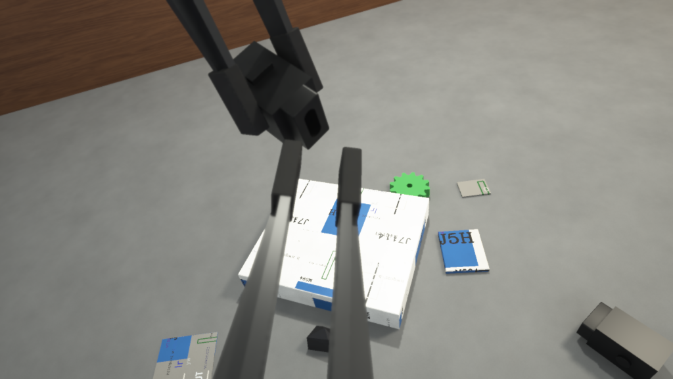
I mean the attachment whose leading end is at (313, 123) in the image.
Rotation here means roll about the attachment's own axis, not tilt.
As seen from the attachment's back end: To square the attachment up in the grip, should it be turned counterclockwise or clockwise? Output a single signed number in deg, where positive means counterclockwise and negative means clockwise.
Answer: 15
